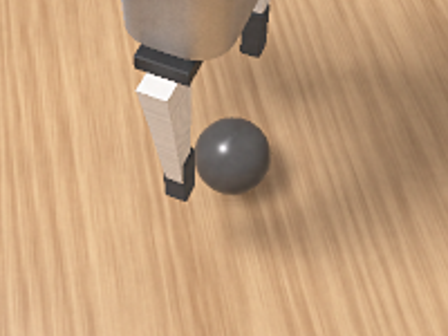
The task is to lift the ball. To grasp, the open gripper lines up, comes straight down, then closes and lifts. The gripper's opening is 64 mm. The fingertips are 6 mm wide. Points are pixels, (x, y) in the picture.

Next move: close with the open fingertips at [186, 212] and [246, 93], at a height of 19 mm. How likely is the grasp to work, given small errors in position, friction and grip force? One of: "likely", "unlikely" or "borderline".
borderline
